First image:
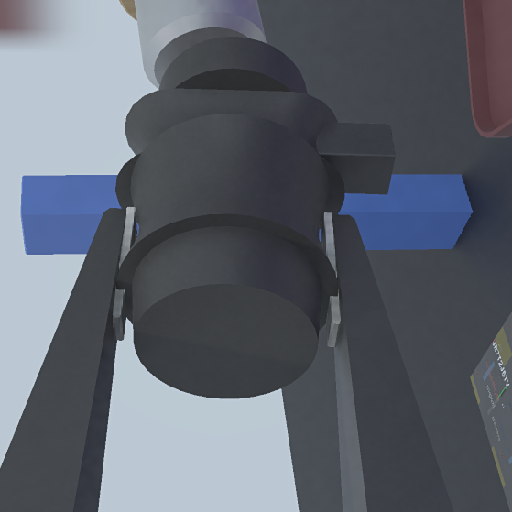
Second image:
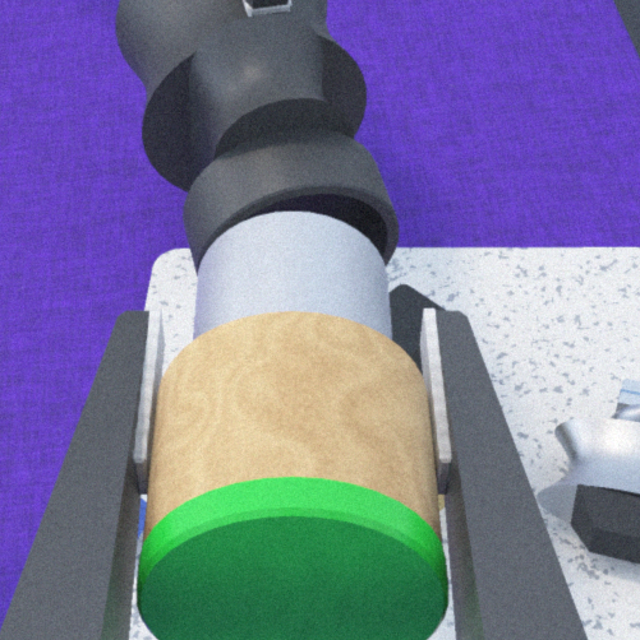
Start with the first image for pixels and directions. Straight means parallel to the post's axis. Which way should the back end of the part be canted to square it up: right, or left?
It should be canted right.
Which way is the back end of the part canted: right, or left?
It's canted left.
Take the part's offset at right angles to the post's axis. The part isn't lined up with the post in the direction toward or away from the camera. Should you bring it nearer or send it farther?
Nearer
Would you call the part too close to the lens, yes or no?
No
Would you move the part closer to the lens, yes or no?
Yes
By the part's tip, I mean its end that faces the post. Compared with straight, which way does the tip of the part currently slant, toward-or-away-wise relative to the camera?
Away from the camera
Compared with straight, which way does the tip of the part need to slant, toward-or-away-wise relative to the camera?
Toward the camera
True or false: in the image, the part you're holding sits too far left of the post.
False
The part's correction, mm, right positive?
-3.8 mm
